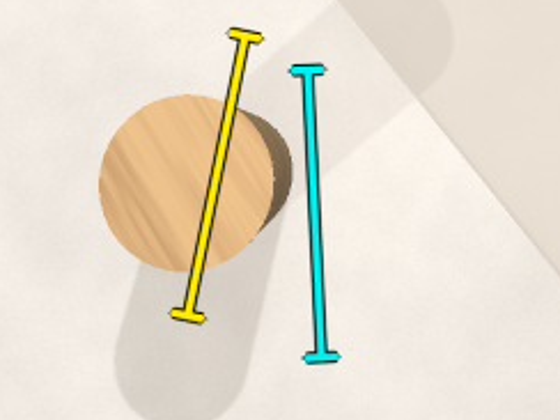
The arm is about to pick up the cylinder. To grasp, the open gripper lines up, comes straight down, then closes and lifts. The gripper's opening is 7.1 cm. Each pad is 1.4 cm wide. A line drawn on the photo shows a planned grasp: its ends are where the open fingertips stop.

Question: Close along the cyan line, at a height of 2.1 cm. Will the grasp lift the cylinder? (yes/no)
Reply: no
